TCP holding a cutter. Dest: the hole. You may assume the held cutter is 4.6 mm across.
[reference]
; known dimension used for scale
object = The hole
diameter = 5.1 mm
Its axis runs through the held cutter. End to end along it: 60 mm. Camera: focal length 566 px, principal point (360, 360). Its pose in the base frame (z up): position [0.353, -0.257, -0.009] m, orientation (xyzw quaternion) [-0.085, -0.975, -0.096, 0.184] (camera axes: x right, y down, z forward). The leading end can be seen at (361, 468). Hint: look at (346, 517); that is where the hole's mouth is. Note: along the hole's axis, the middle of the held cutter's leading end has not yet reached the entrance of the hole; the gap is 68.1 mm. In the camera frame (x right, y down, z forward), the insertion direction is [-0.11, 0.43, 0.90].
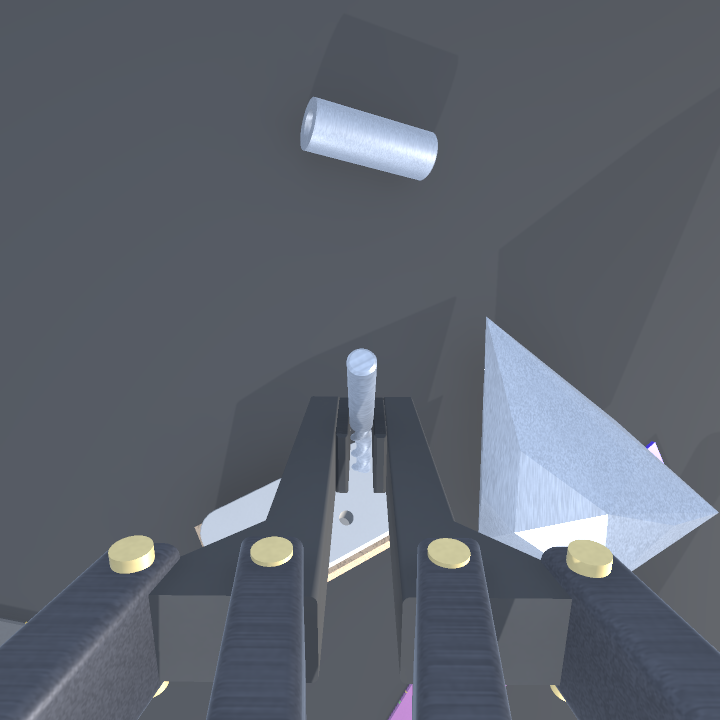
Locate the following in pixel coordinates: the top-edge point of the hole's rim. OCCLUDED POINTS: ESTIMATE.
(346, 510)

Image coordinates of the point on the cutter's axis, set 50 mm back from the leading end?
(361, 387)

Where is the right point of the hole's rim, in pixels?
(353, 518)

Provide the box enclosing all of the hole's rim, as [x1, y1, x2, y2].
[339, 510, 353, 525]

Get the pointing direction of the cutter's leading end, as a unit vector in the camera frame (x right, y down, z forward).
[0.00, 0.44, 0.90]

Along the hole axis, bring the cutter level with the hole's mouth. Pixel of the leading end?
(338, 517)

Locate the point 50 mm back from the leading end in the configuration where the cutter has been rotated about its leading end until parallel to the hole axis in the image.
(396, 390)

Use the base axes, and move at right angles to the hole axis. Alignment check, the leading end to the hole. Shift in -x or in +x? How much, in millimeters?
-x, 2.5 mm

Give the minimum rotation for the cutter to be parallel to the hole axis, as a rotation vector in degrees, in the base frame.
[-3, -5, -3]

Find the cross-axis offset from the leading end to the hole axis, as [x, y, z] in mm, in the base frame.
[-2.5, 0.7, 0.9]

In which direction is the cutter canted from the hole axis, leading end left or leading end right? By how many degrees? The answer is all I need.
right, 7°

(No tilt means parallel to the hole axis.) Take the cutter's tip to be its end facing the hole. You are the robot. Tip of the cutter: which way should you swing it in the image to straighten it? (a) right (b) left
b

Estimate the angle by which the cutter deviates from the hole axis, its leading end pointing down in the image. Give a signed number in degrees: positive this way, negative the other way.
1
